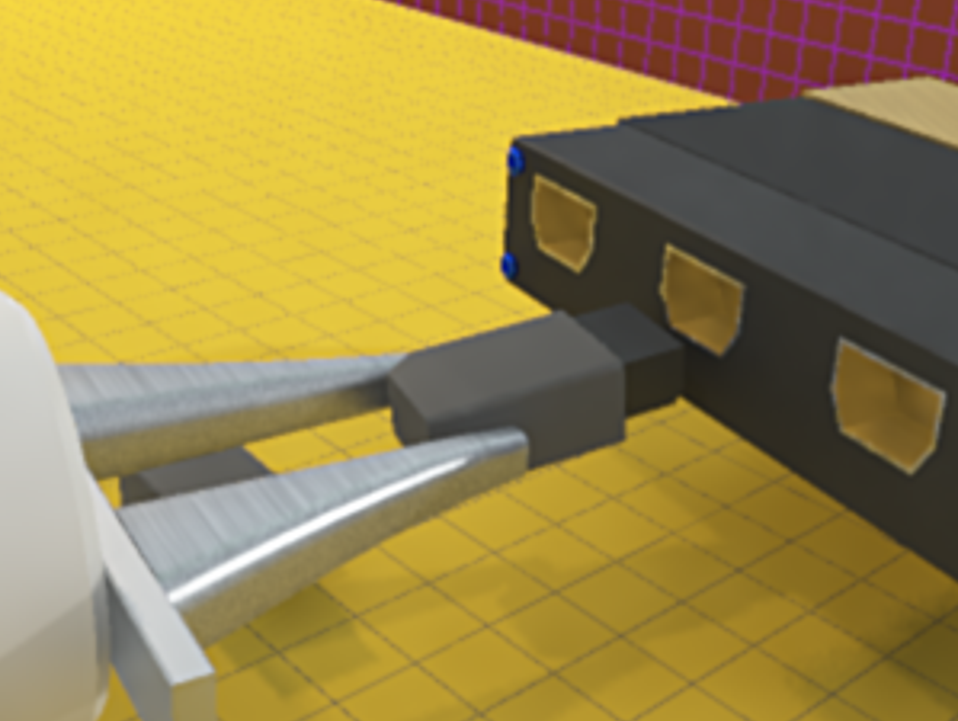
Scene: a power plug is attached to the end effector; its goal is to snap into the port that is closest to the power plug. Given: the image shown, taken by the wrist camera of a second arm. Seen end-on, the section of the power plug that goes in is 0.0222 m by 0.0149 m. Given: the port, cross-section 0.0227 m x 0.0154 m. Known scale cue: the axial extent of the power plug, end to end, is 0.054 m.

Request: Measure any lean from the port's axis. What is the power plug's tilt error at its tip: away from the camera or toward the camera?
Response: The tip is off by 10° toward the camera.
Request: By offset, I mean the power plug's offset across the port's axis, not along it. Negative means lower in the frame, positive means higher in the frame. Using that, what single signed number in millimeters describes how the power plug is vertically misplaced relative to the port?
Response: -8.3 mm
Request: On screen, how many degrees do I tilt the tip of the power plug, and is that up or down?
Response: 4°, down
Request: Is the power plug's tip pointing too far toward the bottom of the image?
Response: No
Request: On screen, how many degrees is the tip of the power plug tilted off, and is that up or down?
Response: 4°, up
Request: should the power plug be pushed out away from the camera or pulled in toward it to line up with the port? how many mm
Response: pulled in toward the camera, 11.3 mm
